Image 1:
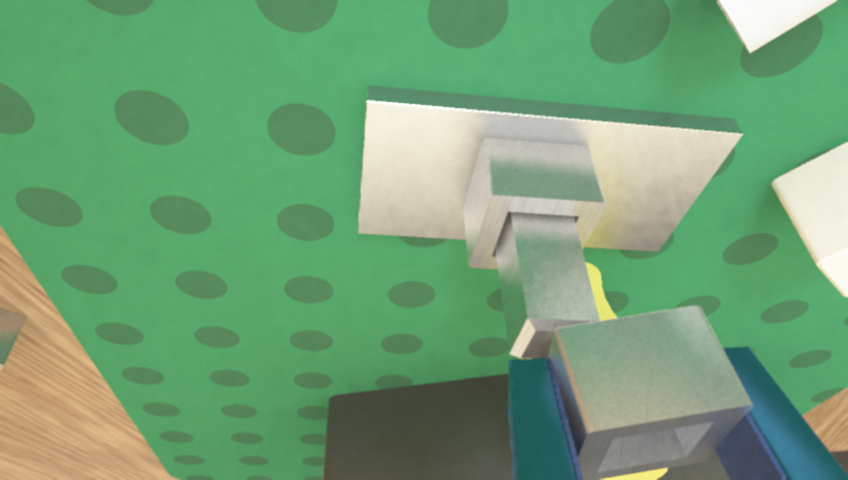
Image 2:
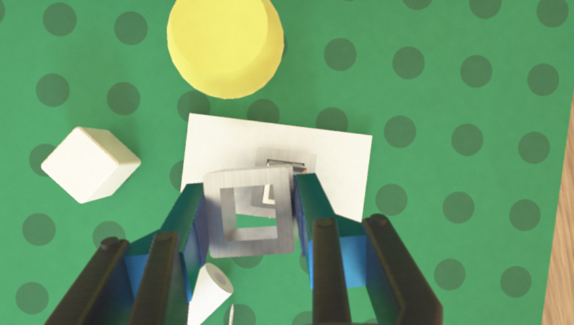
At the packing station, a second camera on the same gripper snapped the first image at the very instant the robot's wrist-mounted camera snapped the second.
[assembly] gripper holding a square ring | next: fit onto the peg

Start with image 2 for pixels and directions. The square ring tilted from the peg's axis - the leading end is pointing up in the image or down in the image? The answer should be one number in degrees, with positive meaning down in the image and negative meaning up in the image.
-1
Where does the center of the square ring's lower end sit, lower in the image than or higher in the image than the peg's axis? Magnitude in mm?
Lower, 6.7 mm
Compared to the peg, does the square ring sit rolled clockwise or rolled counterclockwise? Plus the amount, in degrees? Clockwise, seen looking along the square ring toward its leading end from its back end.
Counterclockwise, 12 degrees
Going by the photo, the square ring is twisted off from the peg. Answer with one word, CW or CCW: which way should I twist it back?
CW
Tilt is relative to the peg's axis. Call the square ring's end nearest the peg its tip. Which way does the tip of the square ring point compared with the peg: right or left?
Right
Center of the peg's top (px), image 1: (554, 345)
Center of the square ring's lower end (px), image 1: (614, 352)
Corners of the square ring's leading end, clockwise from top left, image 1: (553, 327), (701, 303), (664, 372), (540, 393)
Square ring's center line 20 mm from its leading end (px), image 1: (649, 441)
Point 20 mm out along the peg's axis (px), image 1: (570, 430)
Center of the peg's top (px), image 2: (285, 185)
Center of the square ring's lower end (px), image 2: (258, 203)
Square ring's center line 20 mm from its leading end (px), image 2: (249, 212)
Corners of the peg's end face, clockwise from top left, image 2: (271, 168), (302, 172), (298, 202), (267, 199)
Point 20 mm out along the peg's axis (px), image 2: (286, 190)
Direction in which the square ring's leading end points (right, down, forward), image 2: [0.09, -0.05, 0.99]
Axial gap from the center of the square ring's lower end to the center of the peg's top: 5.5 mm
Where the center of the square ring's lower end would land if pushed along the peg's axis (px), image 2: (258, 202)
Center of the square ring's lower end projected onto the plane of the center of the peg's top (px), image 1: (608, 330)
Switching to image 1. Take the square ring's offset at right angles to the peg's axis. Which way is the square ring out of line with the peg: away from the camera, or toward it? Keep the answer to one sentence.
It is out of line toward the camera.
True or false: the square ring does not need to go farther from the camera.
False
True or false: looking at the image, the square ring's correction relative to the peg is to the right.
False
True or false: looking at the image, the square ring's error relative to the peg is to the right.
True
